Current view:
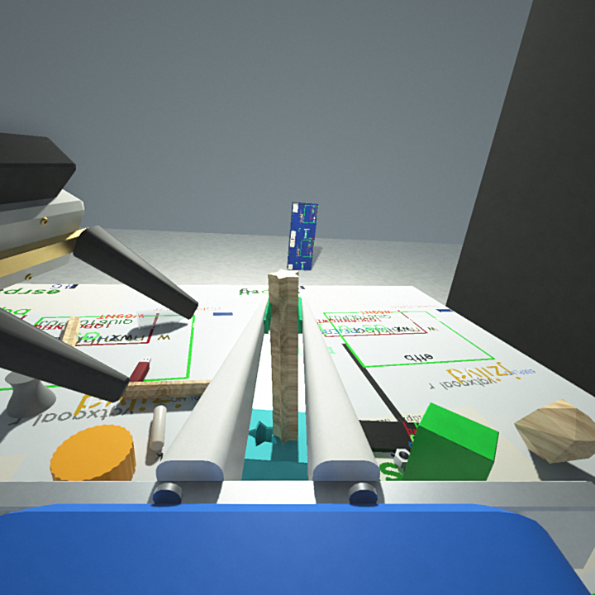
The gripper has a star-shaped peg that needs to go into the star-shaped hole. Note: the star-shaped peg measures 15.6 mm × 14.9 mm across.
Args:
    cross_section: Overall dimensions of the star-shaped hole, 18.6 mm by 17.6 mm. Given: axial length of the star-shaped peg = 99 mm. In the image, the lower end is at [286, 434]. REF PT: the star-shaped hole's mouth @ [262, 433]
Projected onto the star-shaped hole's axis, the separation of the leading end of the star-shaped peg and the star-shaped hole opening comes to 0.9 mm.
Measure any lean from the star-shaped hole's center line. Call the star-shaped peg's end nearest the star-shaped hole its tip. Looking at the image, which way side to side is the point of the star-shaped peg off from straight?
Right

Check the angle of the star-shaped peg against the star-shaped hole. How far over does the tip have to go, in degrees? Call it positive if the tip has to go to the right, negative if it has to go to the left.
-5°

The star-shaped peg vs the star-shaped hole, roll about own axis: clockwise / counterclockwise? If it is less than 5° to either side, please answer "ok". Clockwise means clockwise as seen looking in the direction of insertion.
ok

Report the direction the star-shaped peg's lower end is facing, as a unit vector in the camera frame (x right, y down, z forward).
[0.00, 0.93, 0.37]

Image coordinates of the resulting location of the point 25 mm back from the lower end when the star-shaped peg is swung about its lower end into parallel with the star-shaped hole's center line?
[290, 400]

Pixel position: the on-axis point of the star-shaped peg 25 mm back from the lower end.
[286, 400]

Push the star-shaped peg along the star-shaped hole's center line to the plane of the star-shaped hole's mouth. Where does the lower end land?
[286, 435]
